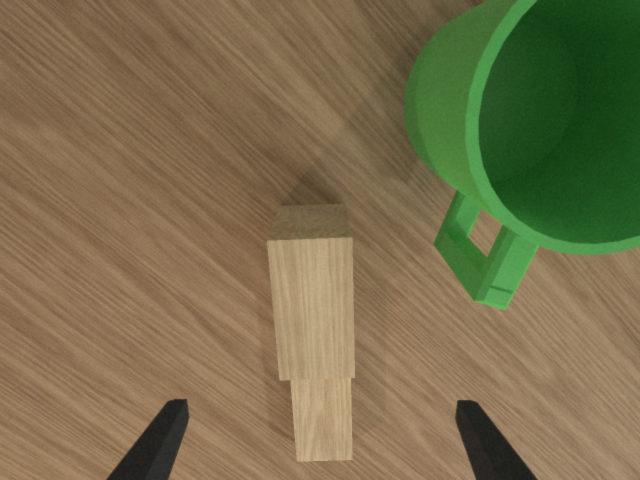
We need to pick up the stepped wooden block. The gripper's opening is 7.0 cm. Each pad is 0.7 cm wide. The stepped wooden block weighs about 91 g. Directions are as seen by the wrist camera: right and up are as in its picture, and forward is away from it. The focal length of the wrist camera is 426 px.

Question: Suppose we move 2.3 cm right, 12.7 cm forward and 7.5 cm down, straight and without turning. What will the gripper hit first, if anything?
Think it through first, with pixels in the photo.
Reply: Path of the gripper's tip: (322, 408) to (361, 452)
Height above the table: 11.8 cm to 2.3 cm
Nothing is in the way.
Answer: Nothing

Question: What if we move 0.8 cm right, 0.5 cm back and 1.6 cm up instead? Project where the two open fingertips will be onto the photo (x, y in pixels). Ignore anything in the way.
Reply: (215, 351) and (496, 351)

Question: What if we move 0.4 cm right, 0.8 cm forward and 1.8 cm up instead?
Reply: (210, 332) and (460, 333)

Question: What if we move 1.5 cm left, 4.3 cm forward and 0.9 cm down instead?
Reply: (182, 386) and (375, 387)

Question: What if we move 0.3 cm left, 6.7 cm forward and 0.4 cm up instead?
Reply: (231, 335) and (398, 335)
